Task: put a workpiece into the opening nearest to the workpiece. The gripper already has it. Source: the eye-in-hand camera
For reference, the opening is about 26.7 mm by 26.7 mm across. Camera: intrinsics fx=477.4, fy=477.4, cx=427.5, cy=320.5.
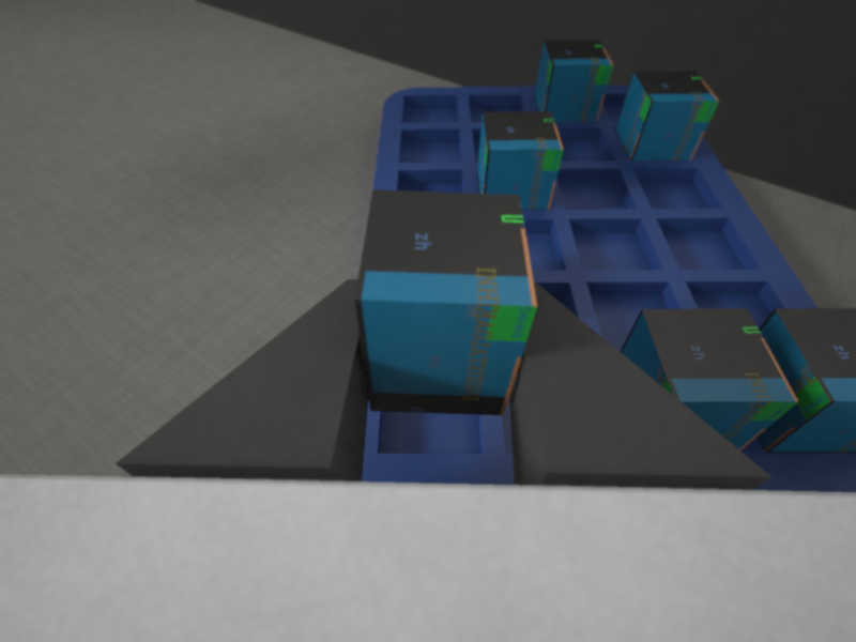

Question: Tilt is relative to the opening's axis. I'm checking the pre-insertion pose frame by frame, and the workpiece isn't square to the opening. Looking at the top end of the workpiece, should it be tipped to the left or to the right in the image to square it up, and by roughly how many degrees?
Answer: To the left, about 2°
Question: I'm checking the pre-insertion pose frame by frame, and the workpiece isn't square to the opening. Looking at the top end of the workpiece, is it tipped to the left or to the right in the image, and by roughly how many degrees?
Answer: To the right, about 2°
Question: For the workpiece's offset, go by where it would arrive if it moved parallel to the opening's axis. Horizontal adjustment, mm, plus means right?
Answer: -2 mm
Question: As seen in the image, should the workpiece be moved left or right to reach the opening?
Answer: Left
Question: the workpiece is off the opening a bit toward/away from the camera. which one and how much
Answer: toward, 6 mm
